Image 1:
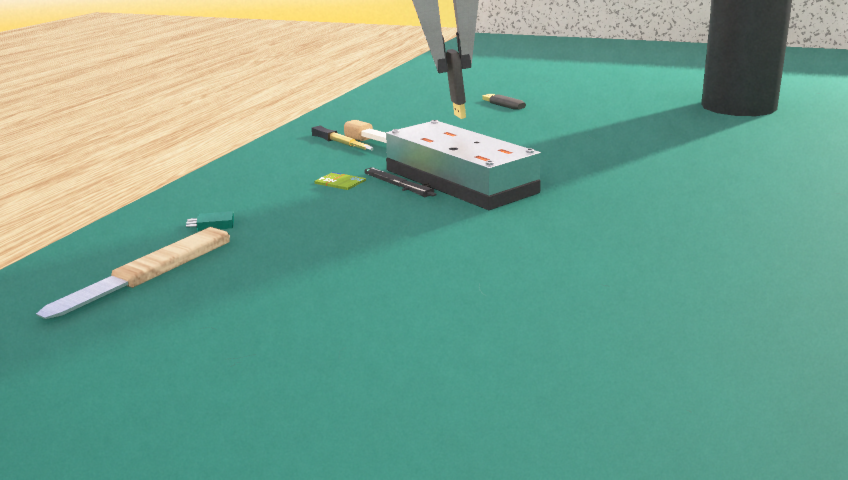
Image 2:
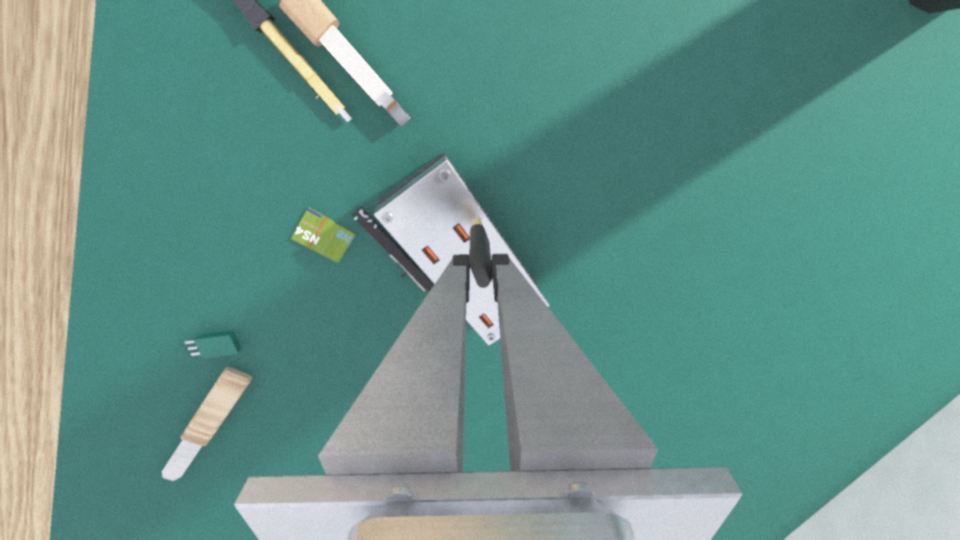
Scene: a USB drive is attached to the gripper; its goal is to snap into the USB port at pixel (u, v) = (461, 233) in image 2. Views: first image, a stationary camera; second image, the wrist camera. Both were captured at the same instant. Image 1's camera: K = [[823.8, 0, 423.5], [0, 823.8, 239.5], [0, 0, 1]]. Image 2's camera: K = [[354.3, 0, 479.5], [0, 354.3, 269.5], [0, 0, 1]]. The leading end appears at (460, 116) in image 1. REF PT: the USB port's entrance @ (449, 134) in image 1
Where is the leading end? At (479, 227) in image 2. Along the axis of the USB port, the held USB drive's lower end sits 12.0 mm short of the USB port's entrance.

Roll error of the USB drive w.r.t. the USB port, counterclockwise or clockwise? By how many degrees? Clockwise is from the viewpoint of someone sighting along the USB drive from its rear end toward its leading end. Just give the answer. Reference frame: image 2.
15° clockwise
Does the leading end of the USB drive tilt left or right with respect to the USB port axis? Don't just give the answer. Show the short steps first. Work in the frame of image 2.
Leading end at (479, 227)
50 mm back along its center line: (481, 274)
If it were straight, that would be at (496, 263)
The difference has a component of 18.1 px left
At about 2.3 px/mm, that's 18.1 / 2.3 = 7.9 mm
Its rear end leans asin(7.9 / 50) = 9° that way, so its leading end points right
Answer: Right
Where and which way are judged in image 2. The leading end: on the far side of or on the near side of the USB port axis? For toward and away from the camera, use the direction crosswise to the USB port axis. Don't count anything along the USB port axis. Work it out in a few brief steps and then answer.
Image 2: leading end at (479, 227), USB port at (461, 233)
Image 1: leading end at (460, 116), USB port at (449, 134)
Let g be the gap along the axis, d the offset away from image 2's camera, and s the offset to the right in image 2
s ≈ 10.9 mm
In image 2 it looks -0.3 mm out along the axis: 0.34 g + 0.94 d - 0.07 s = -0.3
In image 1 it looks 13.8 mm out along the axis: 0.96 g - 0.25 d + 0.12 s = 13.8
Solving: g = 12.0 mm, d = -3.9 mm
Answer: Near side
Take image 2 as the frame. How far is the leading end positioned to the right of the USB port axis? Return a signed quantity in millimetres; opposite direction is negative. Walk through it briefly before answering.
Leading end at (479, 227), USB port at (461, 233)
Gap along the axis ≈ 12.0 mm
Pushed straight in, it lands at (476, 220)
Its miss has a component of 18.4 px right
Scale that way ≈ 1.69 px/mm
Offset = 18.4 / 1.69 = 10.9 mm
Answer: +10.9
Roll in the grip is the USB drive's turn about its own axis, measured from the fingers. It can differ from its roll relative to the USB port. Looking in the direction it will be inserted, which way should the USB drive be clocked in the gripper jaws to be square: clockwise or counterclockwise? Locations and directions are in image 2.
Clockwise
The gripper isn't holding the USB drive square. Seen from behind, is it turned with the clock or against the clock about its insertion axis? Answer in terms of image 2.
It's turned against the clock.
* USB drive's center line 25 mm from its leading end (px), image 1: (456, 85)
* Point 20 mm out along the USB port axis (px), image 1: (449, 108)
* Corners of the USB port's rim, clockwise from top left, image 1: (442, 133), (447, 131), (457, 135), (452, 136)
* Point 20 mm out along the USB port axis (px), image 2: (465, 245)
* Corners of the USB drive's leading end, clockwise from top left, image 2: (472, 219), (479, 216), (486, 235), (479, 237)
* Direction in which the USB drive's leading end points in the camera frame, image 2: [-0.01, -0.52, 0.86]
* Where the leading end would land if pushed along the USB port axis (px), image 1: (460, 131)
